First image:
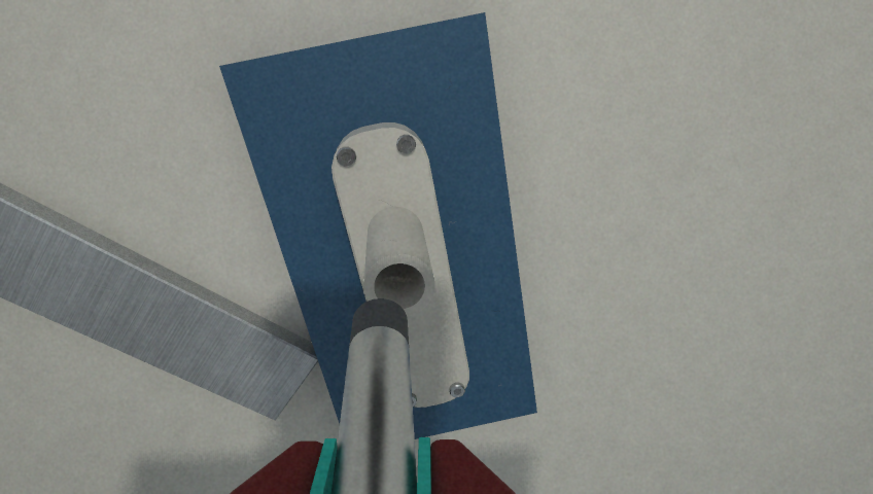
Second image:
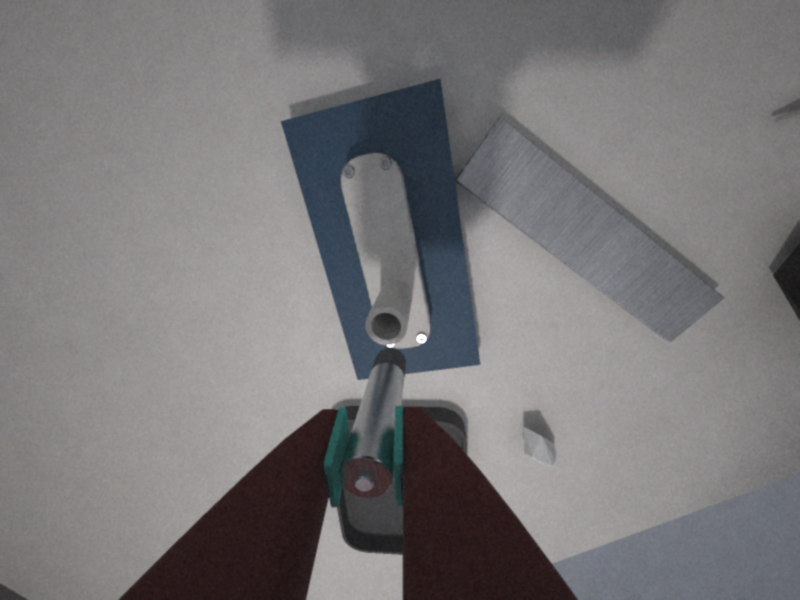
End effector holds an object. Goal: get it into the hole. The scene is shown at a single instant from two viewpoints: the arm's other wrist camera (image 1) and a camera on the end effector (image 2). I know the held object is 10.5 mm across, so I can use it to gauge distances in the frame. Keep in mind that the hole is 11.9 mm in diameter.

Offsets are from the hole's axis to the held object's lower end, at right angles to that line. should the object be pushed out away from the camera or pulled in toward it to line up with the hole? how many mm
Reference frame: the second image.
pulled in toward the camera, 1.7 mm
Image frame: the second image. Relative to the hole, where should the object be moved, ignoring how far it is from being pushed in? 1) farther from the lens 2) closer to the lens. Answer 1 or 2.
2
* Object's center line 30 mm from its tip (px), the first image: x=376, y=440
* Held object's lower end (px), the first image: x=380, y=321
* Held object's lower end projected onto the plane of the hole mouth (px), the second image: x=397, y=333
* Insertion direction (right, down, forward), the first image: [-0.10, -0.38, 0.92]
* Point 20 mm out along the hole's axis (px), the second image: x=377, y=352
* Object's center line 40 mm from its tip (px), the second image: x=368, y=461
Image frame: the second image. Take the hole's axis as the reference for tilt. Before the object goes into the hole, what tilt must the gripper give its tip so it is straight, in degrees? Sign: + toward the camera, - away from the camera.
+2.6°
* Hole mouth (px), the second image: x=386, y=326
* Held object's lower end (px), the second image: x=390, y=361
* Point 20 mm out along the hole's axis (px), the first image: x=403, y=332
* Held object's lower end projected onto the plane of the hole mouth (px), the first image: x=380, y=275
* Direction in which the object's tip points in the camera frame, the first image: [-0.08, -0.42, 0.91]
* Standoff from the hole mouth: 0.0203 m
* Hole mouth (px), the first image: x=399, y=286
